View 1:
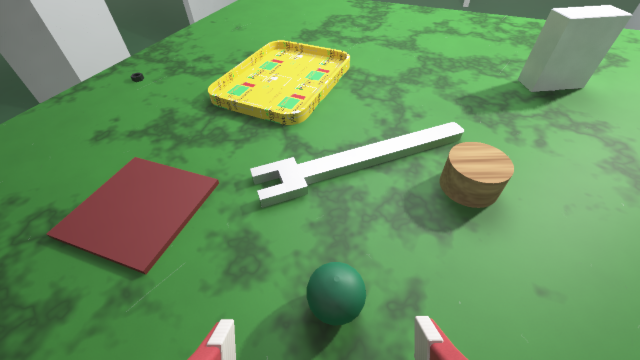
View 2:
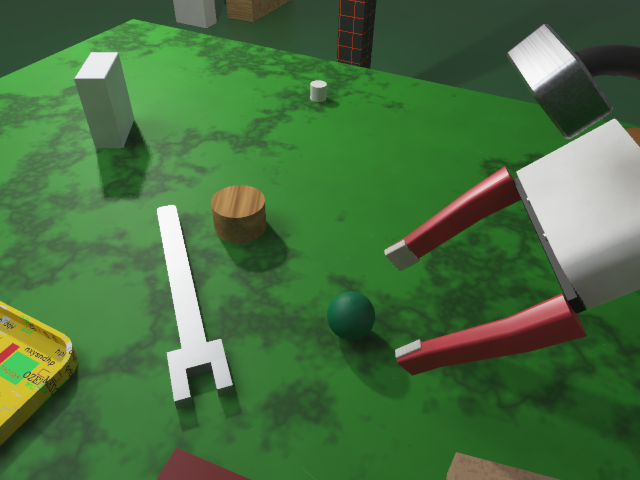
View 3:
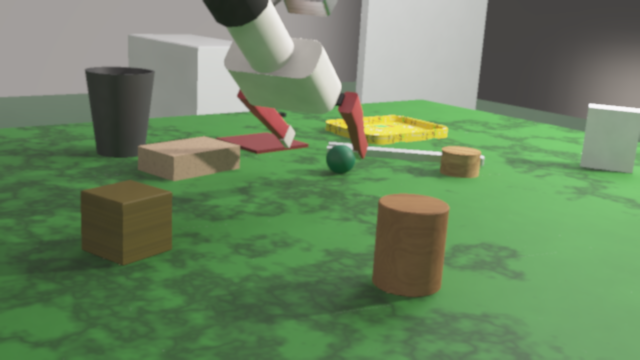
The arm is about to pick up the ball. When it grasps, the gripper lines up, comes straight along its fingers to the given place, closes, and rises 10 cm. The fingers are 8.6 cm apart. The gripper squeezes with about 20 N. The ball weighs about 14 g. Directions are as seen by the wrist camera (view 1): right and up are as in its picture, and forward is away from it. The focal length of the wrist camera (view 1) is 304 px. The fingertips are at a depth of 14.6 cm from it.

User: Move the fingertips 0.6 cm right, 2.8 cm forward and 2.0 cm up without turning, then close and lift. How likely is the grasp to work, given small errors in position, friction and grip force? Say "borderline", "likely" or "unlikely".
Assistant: borderline
